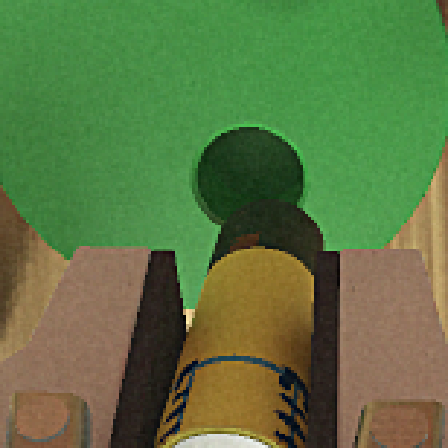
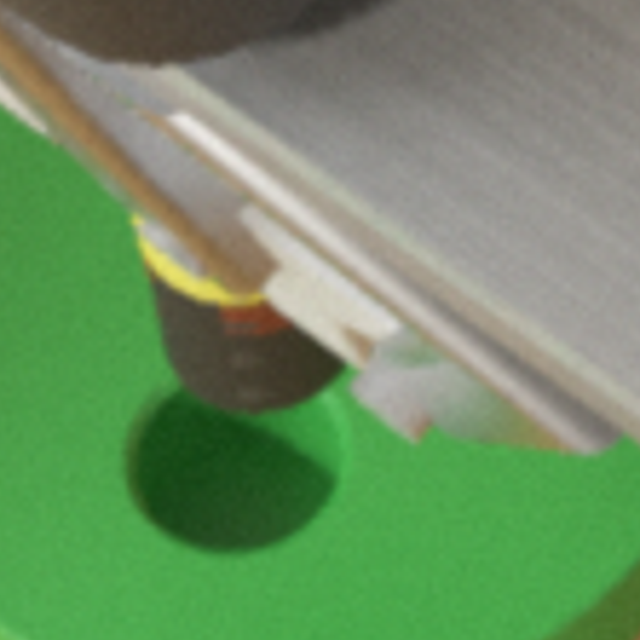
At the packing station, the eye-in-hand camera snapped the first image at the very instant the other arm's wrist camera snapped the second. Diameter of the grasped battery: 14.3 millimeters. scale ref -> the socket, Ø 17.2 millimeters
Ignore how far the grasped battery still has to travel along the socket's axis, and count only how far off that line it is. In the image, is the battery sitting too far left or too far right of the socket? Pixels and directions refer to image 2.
Right
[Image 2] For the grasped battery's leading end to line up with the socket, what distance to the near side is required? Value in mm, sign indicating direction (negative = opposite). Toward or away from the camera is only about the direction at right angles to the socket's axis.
-4
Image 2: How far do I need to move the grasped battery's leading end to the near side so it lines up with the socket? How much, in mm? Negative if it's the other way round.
-4
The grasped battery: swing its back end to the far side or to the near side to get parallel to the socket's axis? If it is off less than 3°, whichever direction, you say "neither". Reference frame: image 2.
neither
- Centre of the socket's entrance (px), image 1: (249, 180)
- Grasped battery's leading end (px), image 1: (271, 247)
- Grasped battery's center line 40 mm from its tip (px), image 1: (238, 425)
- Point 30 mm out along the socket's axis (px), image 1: (225, 265)
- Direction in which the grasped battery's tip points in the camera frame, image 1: [0.00, -0.39, 0.92]
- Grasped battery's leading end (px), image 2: (261, 332)
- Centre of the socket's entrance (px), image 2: (237, 452)
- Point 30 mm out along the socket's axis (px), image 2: (200, 249)
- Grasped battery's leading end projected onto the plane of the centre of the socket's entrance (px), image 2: (285, 490)
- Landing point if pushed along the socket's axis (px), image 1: (283, 180)
